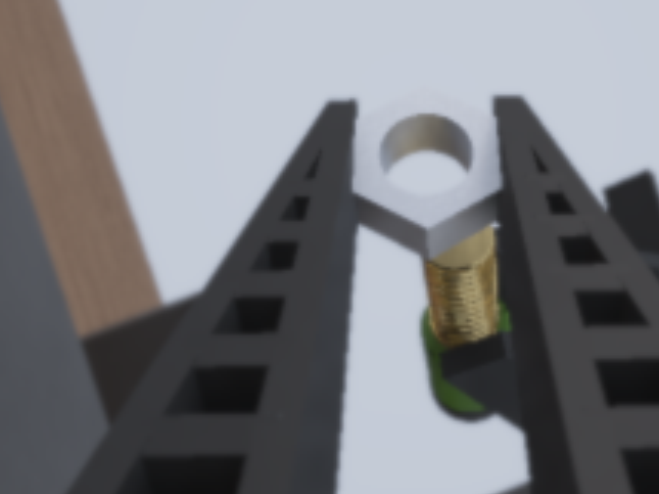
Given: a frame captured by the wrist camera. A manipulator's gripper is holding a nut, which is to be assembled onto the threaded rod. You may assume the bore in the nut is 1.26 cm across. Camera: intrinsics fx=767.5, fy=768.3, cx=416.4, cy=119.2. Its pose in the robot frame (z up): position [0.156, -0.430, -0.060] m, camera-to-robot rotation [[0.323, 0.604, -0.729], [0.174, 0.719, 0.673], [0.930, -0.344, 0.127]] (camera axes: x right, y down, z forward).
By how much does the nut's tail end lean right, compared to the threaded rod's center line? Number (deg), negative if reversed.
3.4

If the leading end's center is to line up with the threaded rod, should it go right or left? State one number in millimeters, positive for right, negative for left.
3.4

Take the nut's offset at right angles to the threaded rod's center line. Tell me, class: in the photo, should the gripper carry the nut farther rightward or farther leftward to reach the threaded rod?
It should carry it farther rightward.

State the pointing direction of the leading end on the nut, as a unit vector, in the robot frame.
[-0.26, 0.96, -0.07]

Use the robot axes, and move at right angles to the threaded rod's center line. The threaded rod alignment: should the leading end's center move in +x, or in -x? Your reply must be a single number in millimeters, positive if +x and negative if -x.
2.8

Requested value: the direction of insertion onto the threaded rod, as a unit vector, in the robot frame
[-0.10, 0.99, -0.05]

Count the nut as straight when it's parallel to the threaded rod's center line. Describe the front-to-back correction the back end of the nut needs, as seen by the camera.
Leaning away from the camera

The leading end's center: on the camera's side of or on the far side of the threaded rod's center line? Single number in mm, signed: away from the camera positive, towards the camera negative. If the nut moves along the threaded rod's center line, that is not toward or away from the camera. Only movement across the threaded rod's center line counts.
2.0

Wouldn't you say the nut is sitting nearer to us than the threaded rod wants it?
No
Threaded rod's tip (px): (455, 236)
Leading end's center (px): (427, 189)
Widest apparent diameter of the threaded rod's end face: 76 px
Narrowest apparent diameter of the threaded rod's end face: 64 px
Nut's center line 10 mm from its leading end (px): (426, 153)
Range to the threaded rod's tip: 11.8 cm
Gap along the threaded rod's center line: 9.9 mm
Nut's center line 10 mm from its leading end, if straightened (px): (420, 144)
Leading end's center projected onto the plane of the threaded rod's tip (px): (432, 228)
